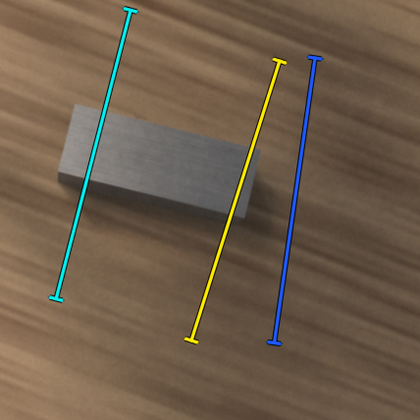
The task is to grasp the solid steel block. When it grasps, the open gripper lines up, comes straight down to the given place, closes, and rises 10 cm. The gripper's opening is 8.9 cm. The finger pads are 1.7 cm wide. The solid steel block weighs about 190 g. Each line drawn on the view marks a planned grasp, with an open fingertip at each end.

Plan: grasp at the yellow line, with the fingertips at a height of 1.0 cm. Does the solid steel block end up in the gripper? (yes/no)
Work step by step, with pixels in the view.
Open fingertips: (191, 340) and (279, 61)
Way in: clear.
The fingers overlap it by 1.1 cm from their tips.
Width at the pads: 2.0 cm
Once gripped, the pads press on it head-on.
Weight: about 190 g
Center of mass: (156, 166), 2.4 cm horizontally from the middle of where it's gripped
The pads can hold that.
Answer: yes
